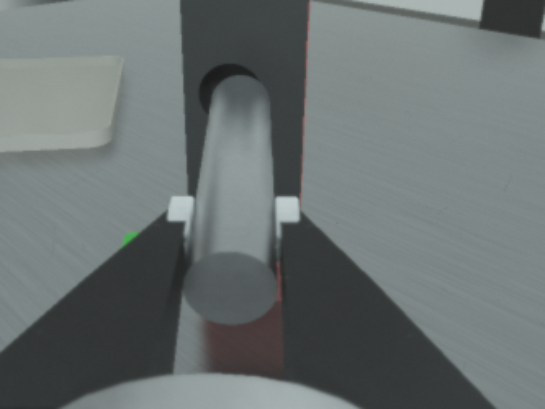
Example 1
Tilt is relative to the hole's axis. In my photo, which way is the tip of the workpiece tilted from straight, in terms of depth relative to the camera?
Toward the camera
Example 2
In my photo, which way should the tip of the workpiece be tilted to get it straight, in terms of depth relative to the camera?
Away from the camera
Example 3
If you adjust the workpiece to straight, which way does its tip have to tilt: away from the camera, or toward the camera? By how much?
Away from the camera, 4 degrees
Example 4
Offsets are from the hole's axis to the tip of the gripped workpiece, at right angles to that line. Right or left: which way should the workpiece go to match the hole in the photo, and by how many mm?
Left, 3.8 mm
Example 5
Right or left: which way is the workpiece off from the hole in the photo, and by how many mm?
Right, 3.8 mm
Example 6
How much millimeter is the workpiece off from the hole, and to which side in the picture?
3.8 mm to the right
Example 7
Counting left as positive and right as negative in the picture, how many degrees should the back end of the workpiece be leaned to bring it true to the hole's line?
5°
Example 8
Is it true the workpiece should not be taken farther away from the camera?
No
